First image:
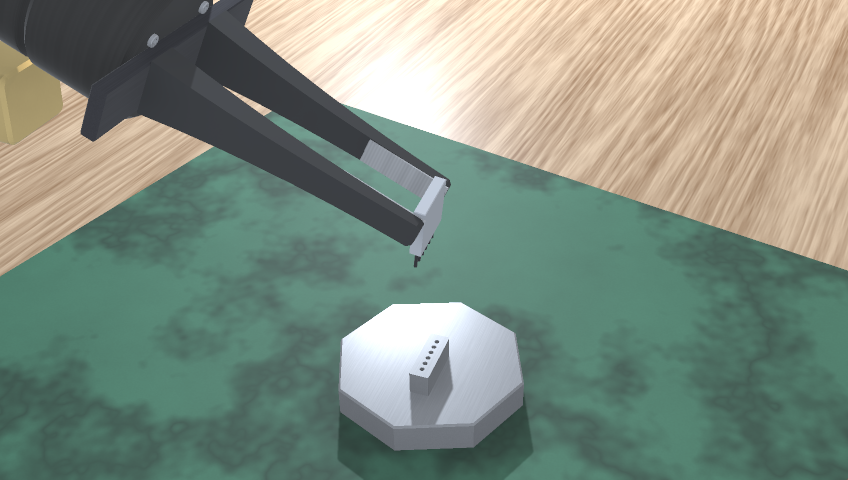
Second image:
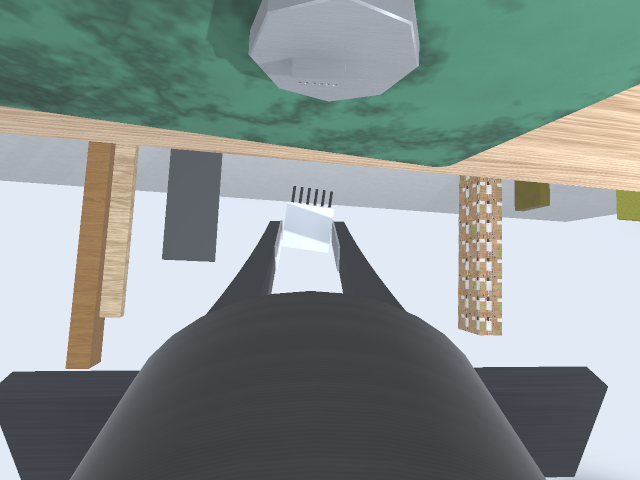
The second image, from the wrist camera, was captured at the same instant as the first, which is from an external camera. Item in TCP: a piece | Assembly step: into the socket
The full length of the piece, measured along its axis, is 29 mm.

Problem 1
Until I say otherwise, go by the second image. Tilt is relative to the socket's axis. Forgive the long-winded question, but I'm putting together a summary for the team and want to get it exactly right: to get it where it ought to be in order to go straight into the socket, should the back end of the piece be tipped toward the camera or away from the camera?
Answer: Toward
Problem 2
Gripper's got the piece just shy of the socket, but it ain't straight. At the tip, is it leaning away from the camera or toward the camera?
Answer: Toward
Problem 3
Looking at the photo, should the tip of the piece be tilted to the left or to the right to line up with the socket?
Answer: To the left.
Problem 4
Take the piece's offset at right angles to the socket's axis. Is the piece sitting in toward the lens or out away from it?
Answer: in
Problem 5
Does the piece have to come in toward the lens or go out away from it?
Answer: out
